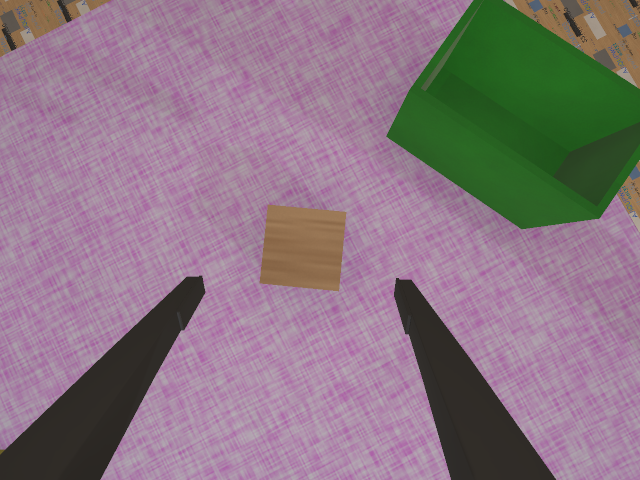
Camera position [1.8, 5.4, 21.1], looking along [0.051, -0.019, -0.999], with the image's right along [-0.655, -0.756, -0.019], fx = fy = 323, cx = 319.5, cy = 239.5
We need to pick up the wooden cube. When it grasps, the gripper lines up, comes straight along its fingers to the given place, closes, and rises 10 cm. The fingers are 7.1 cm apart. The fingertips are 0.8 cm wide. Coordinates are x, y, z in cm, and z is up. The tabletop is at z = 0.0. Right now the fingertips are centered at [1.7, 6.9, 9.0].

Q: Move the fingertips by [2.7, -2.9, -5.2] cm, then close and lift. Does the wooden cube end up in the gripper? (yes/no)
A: no
